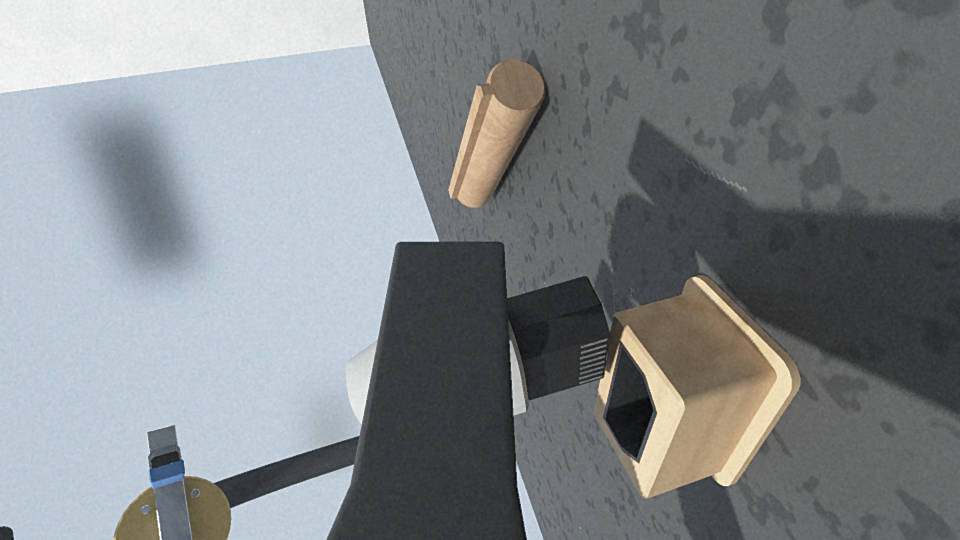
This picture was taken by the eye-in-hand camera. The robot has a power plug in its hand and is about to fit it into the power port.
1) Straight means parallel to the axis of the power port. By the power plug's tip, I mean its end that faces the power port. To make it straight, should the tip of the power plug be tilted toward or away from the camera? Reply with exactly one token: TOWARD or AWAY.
AWAY
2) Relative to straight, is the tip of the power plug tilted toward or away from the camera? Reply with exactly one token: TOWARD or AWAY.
TOWARD
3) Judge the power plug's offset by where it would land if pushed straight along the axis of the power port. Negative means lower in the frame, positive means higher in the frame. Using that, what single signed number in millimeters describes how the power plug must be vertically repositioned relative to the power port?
-11.2 mm
